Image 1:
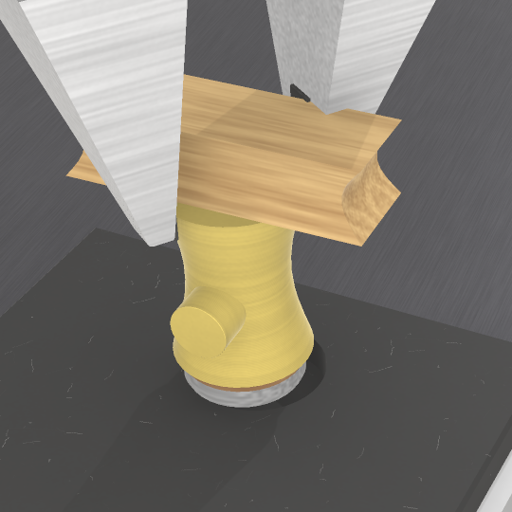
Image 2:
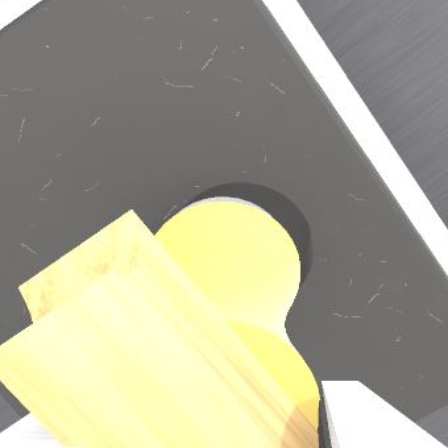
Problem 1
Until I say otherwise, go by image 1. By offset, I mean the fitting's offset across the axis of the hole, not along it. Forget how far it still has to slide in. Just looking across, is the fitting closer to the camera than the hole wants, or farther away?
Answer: closer

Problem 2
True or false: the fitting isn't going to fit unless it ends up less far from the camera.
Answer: False

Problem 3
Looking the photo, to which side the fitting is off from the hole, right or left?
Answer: Left

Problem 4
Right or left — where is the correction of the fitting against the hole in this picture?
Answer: Right

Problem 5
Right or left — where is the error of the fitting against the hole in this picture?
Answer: Left
